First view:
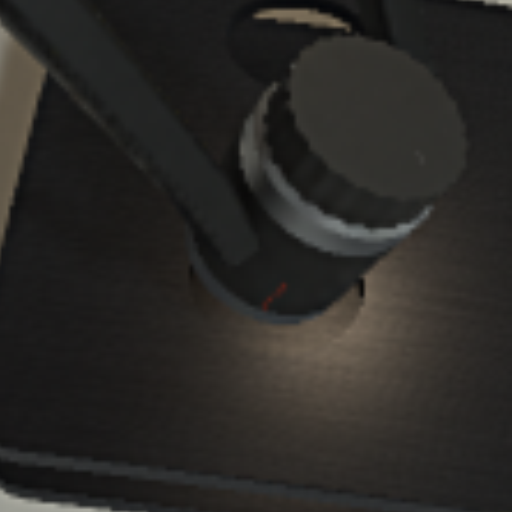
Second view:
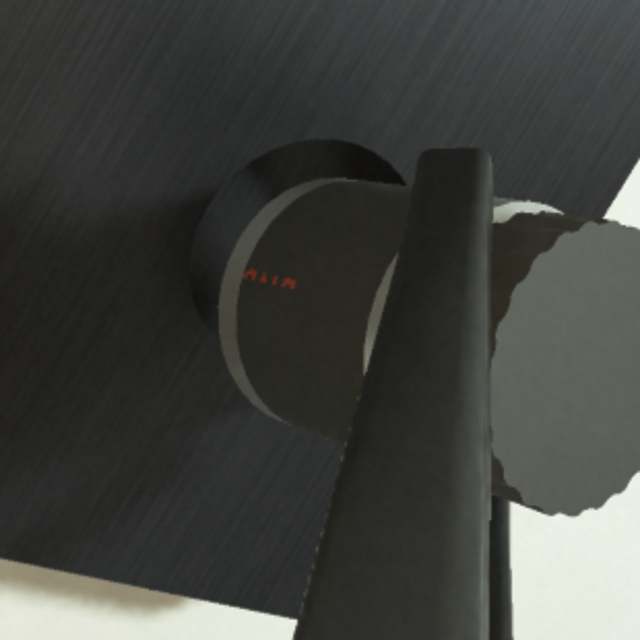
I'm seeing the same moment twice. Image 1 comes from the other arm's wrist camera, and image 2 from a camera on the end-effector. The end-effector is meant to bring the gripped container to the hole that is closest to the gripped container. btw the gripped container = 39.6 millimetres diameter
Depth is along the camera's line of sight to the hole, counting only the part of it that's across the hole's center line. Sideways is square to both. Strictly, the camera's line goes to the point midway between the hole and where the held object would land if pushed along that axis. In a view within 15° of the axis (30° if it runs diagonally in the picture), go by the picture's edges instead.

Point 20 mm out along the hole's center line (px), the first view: (285, 229)
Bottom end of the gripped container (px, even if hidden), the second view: (321, 301)
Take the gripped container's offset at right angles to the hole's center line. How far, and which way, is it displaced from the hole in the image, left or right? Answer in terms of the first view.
3.9 mm left
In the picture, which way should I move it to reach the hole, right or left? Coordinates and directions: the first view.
right
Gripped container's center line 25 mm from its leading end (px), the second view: (424, 326)
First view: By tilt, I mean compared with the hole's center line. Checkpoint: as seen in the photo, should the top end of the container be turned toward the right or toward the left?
left
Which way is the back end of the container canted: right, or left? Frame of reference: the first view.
It's canted right.
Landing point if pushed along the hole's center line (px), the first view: (260, 275)
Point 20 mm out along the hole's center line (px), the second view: (361, 305)
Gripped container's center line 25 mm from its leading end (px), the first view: (309, 196)
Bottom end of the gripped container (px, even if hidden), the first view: (264, 249)
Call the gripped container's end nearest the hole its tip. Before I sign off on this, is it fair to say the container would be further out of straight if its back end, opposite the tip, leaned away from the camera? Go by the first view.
No
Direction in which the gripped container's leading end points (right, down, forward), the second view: [-0.71, -0.13, 0.69]
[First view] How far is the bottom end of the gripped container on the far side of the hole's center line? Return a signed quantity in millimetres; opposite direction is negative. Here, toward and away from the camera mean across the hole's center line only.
0.5
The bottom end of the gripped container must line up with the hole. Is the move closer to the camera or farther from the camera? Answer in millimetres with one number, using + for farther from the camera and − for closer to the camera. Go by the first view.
-0.5
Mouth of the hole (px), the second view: (310, 256)
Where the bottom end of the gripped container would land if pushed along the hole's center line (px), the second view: (295, 275)
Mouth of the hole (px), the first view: (277, 280)
